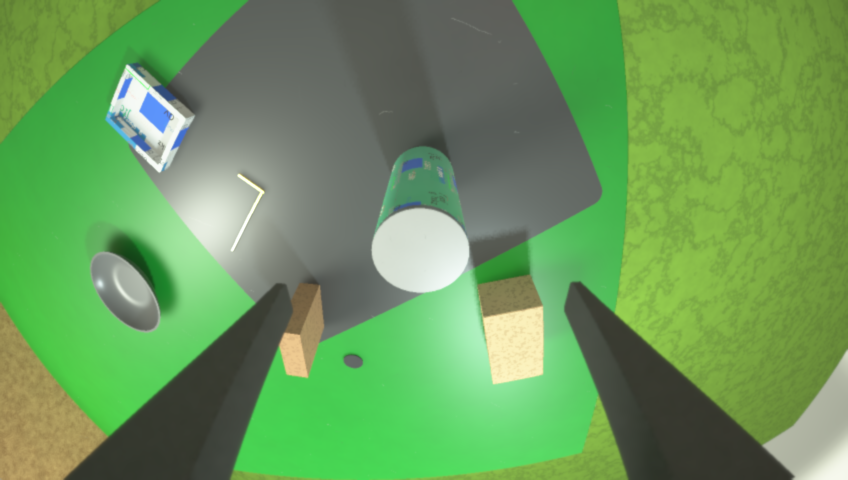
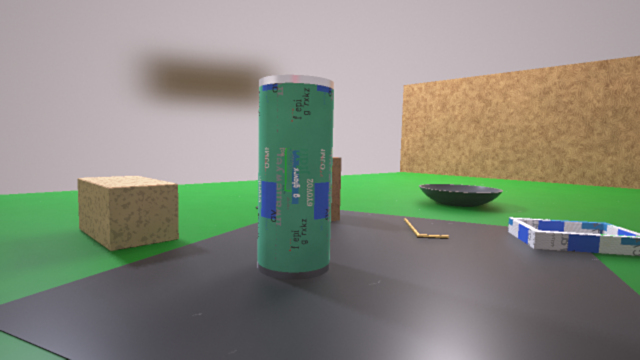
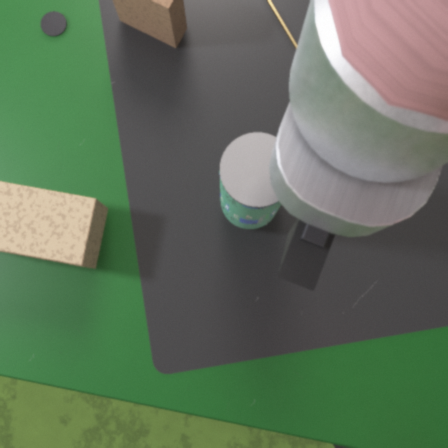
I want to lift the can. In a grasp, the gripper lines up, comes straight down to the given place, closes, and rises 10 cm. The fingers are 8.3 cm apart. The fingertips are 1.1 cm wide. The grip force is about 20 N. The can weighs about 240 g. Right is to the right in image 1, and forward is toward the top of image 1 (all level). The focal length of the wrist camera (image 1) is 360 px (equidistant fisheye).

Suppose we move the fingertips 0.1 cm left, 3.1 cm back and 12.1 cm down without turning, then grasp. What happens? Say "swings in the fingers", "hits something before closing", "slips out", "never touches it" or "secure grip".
secure grip

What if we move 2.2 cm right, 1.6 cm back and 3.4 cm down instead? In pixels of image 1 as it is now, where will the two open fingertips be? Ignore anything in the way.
[376, 278] and [580, 274]

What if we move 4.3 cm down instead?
[323, 230] and [532, 229]
